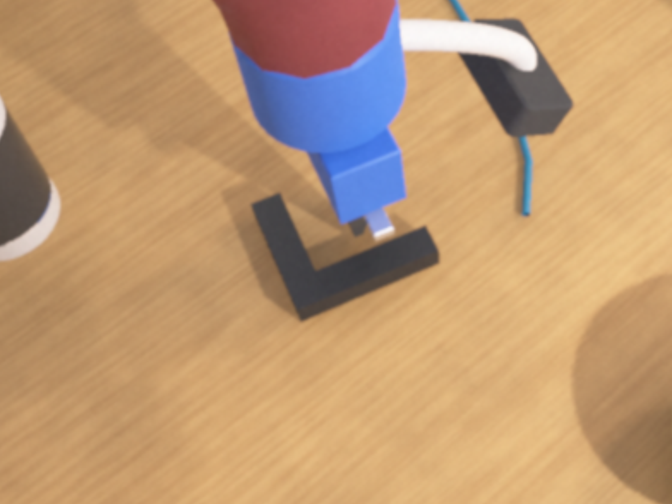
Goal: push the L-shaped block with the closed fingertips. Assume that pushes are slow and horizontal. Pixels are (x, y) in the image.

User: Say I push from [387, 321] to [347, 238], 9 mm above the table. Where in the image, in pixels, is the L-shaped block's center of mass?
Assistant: [331, 261]

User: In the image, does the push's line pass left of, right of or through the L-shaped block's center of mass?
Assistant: Right of it

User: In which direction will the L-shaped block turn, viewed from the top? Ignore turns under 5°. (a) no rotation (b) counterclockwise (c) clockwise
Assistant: b
